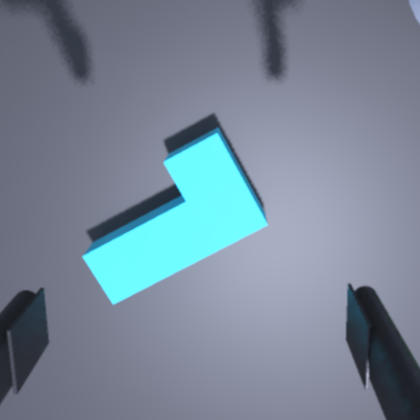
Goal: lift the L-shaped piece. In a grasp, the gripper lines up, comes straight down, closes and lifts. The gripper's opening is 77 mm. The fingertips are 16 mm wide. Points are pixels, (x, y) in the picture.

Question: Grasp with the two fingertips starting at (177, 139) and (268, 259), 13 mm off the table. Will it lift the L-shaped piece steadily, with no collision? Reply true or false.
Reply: true
